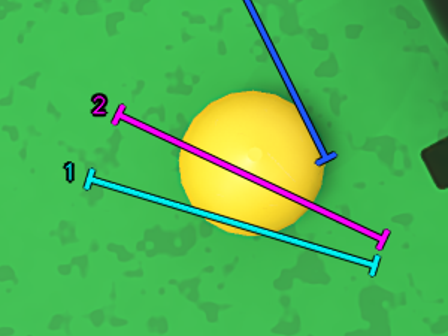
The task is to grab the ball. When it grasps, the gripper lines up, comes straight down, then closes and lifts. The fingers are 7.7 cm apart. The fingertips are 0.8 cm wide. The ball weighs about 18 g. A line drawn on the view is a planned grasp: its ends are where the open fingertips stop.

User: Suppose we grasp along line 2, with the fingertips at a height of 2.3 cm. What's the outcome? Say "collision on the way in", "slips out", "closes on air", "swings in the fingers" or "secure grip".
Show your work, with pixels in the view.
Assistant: Open fingertips: [118, 114] and [383, 239]
Way in: clear.
The fingers overlap it by 1.6 cm from their tips.
Width at the pads: 3.7 cm
Once gripped, the pads press on it about 10° from head-on.
Weight: about 18 g
Center of mass: [251, 162], 0.4 cm horizontally from the middle of where it's gripped
The pads can hold that.
Answer: secure grip
